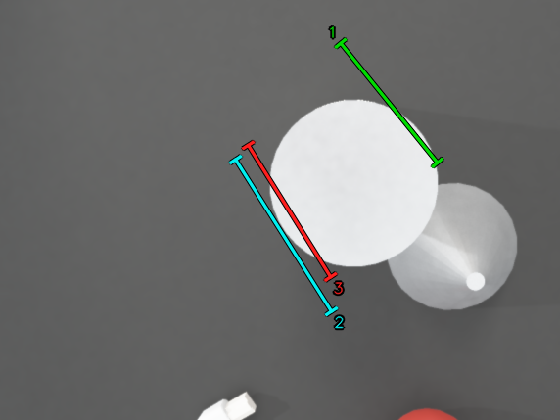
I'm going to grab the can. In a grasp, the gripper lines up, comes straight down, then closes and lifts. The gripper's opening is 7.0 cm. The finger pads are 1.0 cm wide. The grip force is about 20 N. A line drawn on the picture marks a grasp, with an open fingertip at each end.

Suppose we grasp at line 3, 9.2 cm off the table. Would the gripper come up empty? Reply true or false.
true
